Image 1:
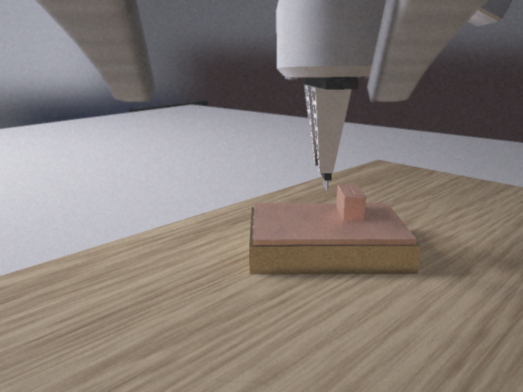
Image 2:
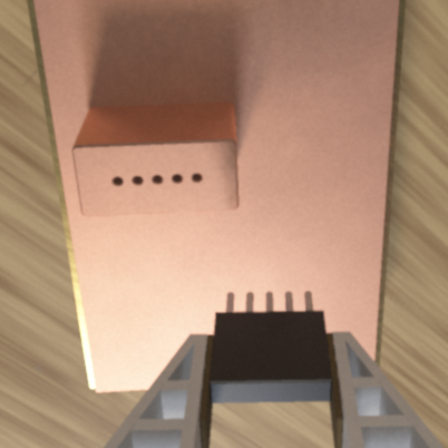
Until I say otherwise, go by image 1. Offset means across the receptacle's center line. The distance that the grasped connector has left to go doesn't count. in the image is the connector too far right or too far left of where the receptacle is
too far left

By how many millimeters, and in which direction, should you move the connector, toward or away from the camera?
22.3 mm away from the camera

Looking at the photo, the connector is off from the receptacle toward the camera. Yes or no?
Yes

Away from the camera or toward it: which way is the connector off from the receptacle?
toward

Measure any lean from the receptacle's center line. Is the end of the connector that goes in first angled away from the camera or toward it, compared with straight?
toward
